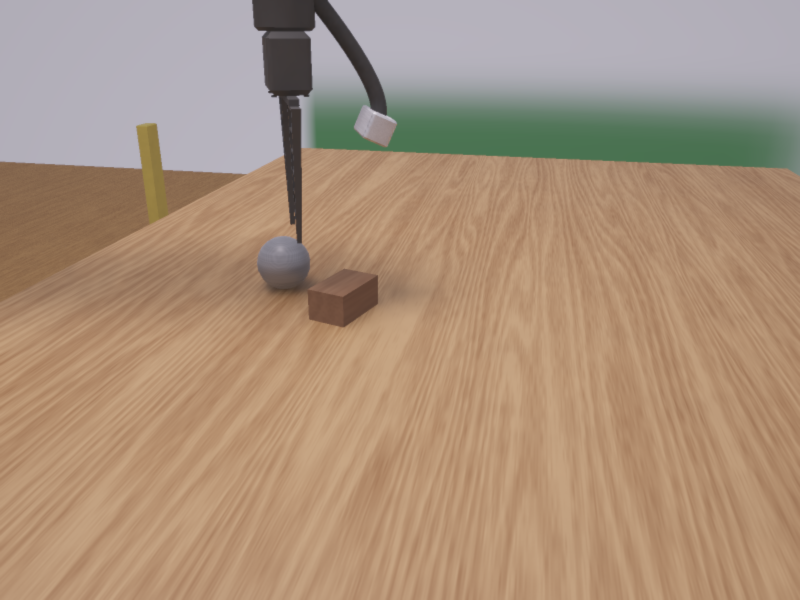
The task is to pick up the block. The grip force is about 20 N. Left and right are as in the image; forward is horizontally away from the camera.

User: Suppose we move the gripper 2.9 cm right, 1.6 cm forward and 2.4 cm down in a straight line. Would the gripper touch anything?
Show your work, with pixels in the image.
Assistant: Path of the gripper's tip: (295, 233) to (330, 253)
Height above the table: 7.2 cm to 4.8 cm
Nothing is in the way.
Answer: No.
